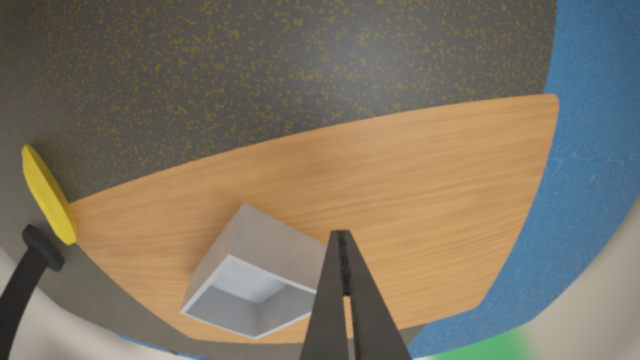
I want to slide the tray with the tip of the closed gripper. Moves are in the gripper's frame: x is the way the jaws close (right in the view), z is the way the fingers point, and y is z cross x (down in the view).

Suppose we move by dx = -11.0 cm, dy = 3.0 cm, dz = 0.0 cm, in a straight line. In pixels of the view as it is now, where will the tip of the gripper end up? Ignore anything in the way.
(172, 261)

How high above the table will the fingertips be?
3.3 cm

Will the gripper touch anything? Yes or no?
Yes

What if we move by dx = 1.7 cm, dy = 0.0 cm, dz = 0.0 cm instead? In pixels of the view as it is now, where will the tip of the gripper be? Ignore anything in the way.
(373, 230)

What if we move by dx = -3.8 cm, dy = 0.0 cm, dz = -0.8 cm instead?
(263, 246)
